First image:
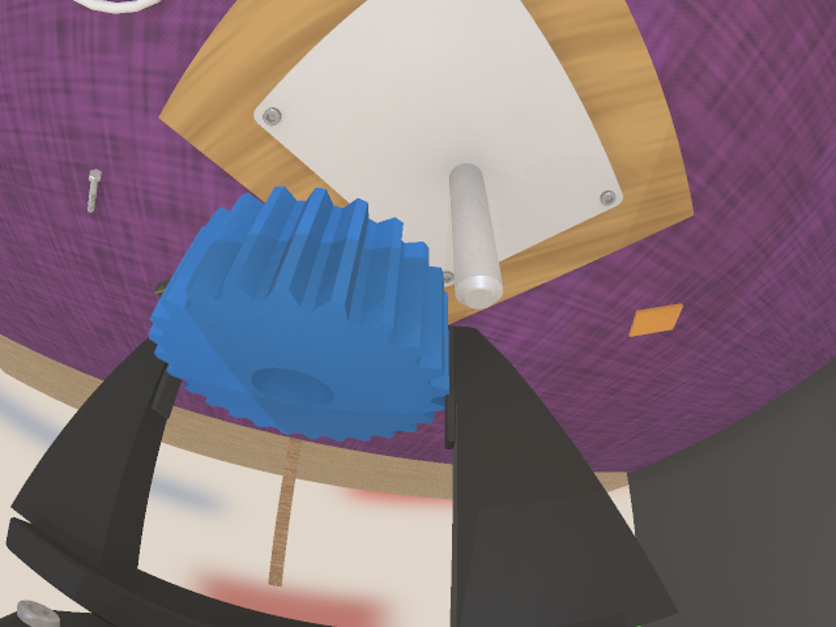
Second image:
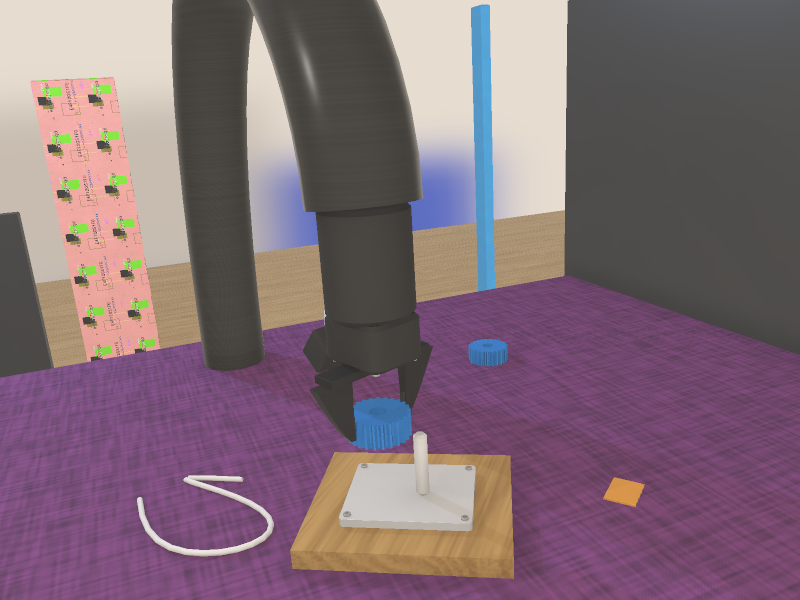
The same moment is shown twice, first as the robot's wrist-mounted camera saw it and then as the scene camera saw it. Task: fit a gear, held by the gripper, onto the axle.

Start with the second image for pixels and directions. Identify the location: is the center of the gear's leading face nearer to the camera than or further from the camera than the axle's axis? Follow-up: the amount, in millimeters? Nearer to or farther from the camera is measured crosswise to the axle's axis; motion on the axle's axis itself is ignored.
13.4 mm nearer

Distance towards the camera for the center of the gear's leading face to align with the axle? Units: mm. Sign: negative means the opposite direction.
-13.4

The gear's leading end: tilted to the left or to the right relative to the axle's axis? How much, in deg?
0 degrees

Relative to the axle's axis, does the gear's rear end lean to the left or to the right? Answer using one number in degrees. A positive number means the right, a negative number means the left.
0

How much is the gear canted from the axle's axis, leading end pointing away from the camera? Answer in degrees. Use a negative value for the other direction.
0
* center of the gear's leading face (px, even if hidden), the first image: (314, 298)
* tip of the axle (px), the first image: (479, 299)
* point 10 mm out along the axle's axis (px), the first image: (483, 339)
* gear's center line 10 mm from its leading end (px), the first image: (302, 346)
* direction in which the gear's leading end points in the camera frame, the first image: [0.04, -0.78, 0.62]
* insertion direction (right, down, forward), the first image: [0.04, -0.78, 0.62]
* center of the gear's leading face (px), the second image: (379, 433)
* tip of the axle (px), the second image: (419, 433)
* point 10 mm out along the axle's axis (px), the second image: (419, 421)
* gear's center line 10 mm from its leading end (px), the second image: (378, 421)
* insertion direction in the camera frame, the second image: [0.06, 0.96, 0.29]
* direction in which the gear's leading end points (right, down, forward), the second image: [0.06, 0.96, 0.29]
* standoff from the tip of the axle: 8.9 mm
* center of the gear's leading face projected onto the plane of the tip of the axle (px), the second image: (380, 445)
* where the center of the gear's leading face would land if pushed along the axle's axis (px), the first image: (324, 263)
